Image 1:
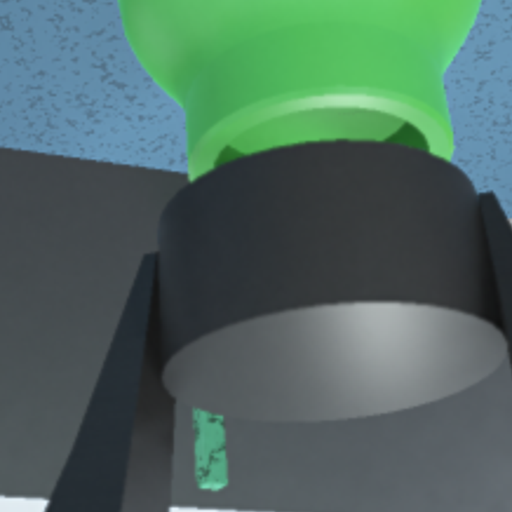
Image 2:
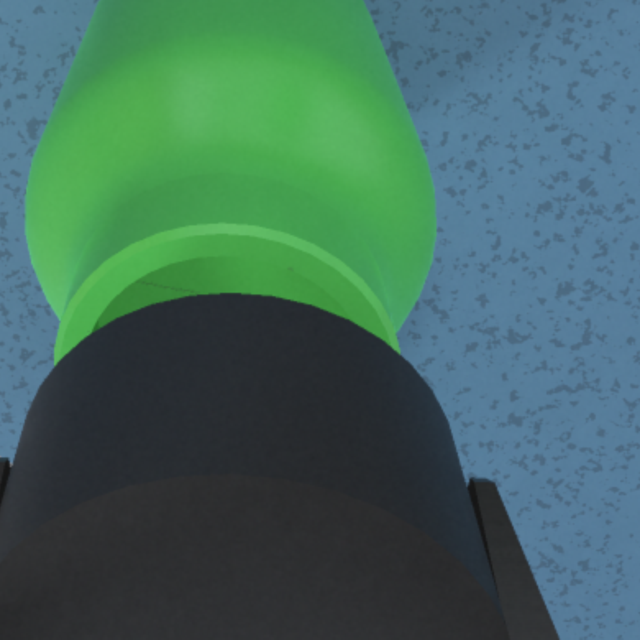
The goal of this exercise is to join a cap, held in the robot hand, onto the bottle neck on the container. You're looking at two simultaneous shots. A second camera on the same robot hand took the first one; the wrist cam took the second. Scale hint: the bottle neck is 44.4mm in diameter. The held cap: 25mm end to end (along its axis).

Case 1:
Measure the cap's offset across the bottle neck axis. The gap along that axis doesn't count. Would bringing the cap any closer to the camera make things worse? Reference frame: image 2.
No

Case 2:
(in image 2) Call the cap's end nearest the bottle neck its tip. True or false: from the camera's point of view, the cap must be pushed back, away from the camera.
False

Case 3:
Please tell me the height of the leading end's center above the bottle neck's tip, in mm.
11.9 mm

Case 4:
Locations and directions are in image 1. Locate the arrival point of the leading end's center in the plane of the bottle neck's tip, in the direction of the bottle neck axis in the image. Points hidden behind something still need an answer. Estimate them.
(308,160)

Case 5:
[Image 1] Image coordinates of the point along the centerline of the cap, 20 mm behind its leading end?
(329,341)

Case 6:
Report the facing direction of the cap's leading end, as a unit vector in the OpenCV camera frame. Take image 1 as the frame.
[-0.05, -0.89, 0.45]

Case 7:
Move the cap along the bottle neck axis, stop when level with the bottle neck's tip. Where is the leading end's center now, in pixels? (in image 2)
(235,401)

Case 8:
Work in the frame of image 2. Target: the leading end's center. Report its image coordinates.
(235,475)

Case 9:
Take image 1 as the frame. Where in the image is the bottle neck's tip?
(320,168)

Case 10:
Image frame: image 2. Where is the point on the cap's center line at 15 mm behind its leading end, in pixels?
(235,594)

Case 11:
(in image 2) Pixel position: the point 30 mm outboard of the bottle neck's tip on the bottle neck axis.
(222,596)

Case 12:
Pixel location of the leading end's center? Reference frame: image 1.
(316,224)

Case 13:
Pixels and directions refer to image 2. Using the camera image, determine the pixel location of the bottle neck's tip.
(225,379)

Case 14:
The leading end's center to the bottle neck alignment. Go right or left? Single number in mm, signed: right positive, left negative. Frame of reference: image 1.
1.7

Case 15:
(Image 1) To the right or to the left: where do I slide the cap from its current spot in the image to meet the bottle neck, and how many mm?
To the right, 1.7 mm
